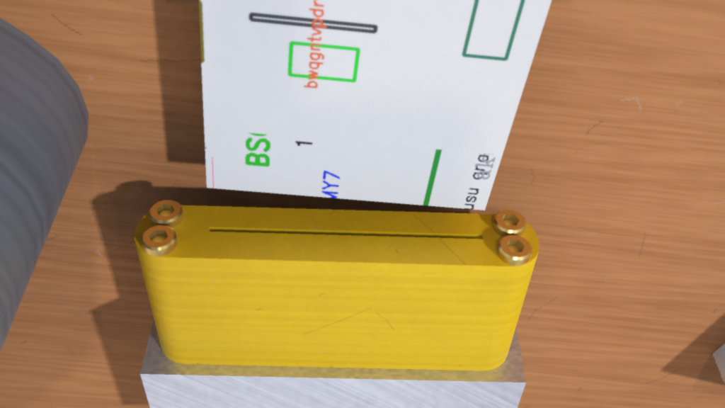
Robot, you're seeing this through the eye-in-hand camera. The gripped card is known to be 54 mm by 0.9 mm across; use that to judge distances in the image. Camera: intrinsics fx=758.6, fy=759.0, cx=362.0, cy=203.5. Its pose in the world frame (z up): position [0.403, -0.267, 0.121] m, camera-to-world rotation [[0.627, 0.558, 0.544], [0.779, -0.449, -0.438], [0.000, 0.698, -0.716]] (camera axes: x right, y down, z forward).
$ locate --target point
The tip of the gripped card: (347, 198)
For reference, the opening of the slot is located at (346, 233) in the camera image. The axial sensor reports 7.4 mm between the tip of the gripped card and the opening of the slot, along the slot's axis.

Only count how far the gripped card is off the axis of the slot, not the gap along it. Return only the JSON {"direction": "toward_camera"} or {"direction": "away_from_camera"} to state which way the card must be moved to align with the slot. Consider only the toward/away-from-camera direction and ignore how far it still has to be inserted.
{"direction": "toward_camera"}
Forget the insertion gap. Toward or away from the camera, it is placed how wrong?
Too far away from the camera
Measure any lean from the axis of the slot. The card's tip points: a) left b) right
a
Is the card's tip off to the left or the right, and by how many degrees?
The left, 4.1°
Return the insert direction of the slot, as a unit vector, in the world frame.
[0.75, -0.66, 0.00]
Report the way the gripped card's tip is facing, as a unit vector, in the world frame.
[0.70, -0.71, 0.00]
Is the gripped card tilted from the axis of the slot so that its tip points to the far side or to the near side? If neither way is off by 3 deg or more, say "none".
none
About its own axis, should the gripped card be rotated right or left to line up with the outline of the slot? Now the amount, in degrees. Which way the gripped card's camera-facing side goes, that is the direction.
0.0 deg
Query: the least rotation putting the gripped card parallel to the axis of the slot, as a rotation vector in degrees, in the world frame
[0, 0, 4]
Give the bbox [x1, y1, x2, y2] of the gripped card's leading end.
[214, 185, 477, 210]
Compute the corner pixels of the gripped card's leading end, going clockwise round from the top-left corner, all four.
(214, 185), (477, 207), (477, 210), (214, 189)
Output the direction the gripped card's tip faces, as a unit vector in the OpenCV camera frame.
[-0.11, 0.71, 0.70]
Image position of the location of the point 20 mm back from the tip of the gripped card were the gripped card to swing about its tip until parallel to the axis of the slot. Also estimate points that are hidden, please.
(350, 116)
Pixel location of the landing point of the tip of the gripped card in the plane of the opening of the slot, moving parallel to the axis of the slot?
(346, 224)
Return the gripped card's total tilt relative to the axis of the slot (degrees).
4.1
